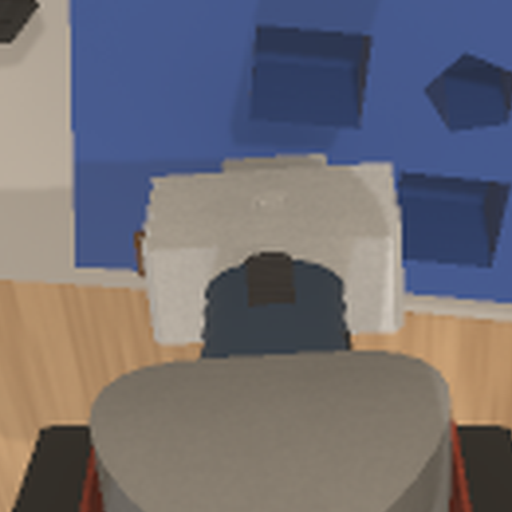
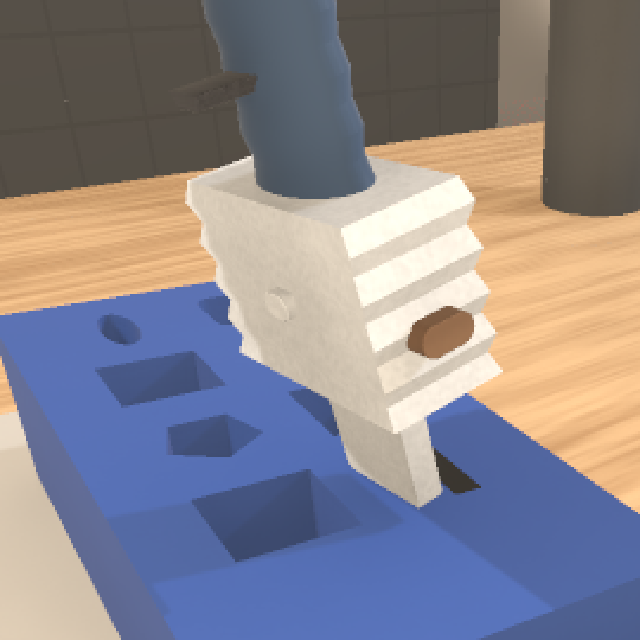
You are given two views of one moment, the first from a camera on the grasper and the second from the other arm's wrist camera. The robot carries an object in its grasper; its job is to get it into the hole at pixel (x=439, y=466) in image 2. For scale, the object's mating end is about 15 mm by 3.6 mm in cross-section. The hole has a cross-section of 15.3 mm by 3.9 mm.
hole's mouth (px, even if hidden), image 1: [295, 206]
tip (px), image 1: [274, 167]
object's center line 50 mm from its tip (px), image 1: [274, 349]
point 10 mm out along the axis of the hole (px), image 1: [293, 248]
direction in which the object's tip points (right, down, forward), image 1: [0.00, -0.63, 0.77]
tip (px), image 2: [395, 480]
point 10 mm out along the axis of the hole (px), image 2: [438, 396]
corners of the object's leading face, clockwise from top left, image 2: [352, 468], [373, 456], [440, 494], [418, 507]
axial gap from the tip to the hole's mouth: 2.0 mm
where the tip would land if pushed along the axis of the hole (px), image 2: [395, 494]
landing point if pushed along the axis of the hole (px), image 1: [275, 159]
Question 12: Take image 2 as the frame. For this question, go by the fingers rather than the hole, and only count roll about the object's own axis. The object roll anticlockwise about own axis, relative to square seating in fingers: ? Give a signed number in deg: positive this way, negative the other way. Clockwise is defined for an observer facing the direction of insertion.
4
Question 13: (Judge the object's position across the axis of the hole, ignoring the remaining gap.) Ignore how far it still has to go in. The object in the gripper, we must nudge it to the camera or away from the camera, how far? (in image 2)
Away from the camera, 7.3 mm.
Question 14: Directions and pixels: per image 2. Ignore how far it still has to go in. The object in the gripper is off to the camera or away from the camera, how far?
To the camera, 7.3 mm.
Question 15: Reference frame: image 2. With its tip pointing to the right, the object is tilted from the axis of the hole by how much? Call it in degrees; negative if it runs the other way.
11
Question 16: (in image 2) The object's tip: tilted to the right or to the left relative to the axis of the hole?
right
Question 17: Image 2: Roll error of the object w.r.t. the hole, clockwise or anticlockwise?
anticlockwise
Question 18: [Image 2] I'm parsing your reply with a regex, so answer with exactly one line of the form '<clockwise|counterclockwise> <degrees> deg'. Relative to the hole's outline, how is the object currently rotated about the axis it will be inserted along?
counterclockwise 8 deg
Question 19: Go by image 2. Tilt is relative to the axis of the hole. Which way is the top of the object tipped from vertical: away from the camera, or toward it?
toward
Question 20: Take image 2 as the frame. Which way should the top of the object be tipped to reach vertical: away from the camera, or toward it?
away
